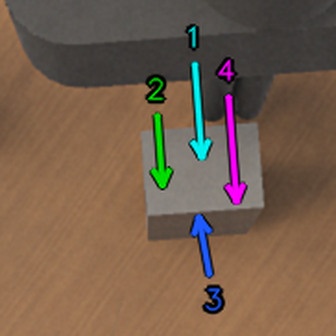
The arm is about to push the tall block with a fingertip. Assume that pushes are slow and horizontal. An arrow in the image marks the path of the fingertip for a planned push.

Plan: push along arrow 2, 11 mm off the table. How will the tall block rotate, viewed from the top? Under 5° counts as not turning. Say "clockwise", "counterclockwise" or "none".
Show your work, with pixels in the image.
The push goes from (157, 115) to (162, 185).
In the image, it goes mostly down.
The center of mass is at (198, 186). Projected to the push's height, it's at (195, 197).
The push's line passes left of the center of mass.
Pushing down, left of the center of mass, turns it counterclockwise.
Answer: counterclockwise
